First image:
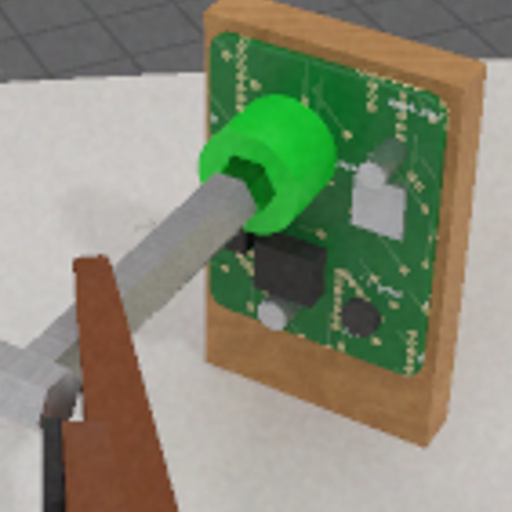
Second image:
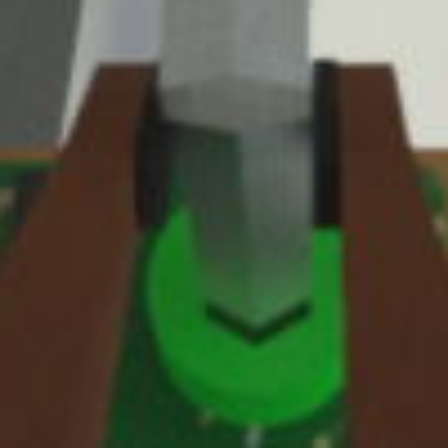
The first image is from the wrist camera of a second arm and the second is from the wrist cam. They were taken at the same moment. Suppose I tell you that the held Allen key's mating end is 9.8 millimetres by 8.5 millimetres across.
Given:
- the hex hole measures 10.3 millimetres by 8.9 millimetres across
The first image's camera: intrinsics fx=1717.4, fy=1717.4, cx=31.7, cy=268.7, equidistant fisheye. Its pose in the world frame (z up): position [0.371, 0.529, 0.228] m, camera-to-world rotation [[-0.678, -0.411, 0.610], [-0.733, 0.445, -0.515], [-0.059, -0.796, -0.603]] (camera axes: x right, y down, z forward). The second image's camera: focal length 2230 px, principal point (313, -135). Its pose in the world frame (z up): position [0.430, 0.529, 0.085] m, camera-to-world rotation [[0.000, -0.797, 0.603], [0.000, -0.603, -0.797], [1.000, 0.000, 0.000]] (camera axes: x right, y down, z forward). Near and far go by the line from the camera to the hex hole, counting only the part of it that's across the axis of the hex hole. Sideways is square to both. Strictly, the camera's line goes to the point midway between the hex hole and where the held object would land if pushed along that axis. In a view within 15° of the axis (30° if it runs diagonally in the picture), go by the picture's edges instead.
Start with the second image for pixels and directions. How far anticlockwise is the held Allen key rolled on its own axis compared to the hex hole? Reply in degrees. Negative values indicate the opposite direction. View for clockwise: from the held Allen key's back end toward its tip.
0

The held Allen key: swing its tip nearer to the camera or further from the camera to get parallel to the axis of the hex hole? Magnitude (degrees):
0°

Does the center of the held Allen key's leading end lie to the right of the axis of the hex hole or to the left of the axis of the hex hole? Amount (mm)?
right, 0.2 mm

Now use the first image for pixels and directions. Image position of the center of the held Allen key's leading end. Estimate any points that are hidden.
(231, 198)

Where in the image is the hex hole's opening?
(247, 184)

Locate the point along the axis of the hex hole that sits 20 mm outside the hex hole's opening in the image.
(177, 251)

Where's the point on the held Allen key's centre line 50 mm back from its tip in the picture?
(35, 384)

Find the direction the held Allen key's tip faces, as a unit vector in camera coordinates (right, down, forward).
[0.59, -0.52, 0.62]

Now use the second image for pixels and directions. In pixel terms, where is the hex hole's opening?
(256, 283)

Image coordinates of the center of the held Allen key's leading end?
(257, 268)

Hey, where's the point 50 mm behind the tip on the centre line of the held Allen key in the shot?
(237, 32)

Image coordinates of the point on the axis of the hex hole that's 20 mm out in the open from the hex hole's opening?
(249, 211)

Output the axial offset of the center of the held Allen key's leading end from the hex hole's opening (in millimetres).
4.7 mm

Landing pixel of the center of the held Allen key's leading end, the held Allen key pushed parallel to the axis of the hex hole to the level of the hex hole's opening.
(258, 284)

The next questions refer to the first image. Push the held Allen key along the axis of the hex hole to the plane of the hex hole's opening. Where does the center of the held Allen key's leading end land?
(247, 182)
